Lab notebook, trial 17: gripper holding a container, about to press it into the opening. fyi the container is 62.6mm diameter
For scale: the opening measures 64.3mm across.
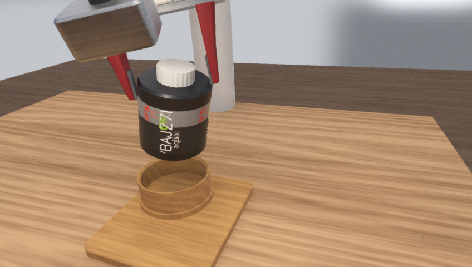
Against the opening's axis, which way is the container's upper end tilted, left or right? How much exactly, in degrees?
right, 8°
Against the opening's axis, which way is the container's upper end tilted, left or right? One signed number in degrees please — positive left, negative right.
-8
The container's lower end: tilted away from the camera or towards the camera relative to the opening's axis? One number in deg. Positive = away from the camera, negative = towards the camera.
10
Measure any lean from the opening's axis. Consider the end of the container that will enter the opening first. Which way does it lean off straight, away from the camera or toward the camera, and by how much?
Away from the camera, 10°
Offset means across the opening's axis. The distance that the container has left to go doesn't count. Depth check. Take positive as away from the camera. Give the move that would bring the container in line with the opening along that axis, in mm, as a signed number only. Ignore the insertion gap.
-4.4
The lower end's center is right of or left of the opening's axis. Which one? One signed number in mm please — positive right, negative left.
3.9
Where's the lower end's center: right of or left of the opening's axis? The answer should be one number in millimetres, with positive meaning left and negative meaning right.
-3.9
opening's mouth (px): [173, 171]
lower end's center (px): [173, 141]
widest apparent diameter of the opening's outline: 67 px
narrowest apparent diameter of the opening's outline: 34 px
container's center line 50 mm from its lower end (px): [175, 94]
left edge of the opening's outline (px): [140, 177]
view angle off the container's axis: 54°
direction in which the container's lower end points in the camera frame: [-0.14, 0.82, 0.55]
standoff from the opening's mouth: 30.7 mm
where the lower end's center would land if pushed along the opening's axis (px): [177, 168]
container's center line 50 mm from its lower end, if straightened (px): [166, 91]
